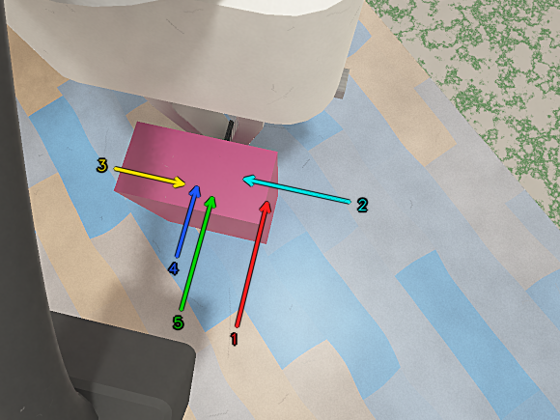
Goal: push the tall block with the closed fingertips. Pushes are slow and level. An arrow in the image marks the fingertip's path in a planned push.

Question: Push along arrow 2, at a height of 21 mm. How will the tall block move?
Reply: It slides, and turns counterclockwise by about 15° (seen from above).
